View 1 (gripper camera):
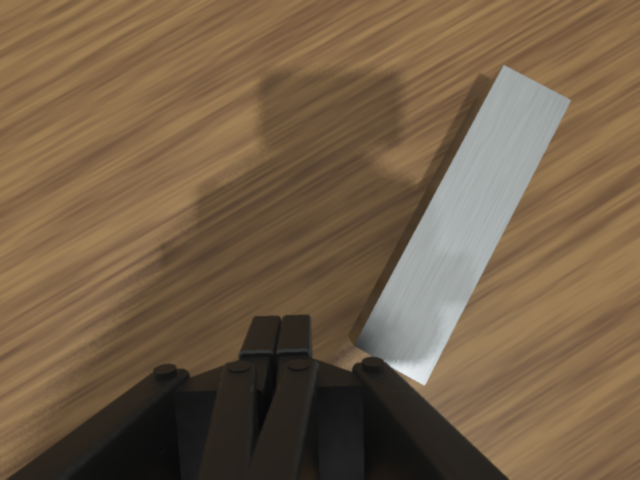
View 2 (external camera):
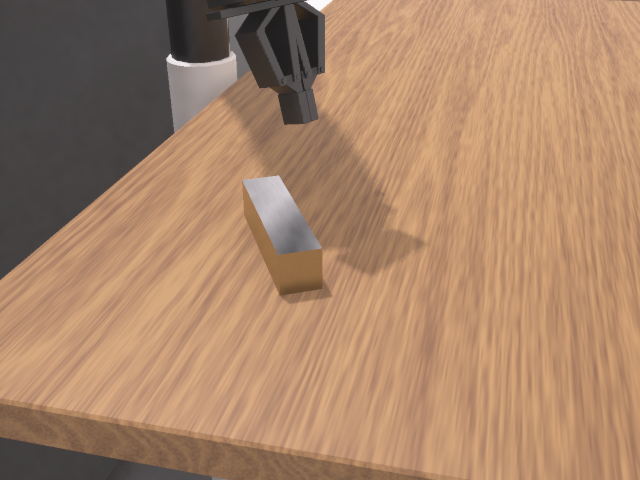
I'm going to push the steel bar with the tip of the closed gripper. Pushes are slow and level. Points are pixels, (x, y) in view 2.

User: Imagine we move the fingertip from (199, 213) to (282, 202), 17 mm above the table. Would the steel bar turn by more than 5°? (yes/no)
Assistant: yes
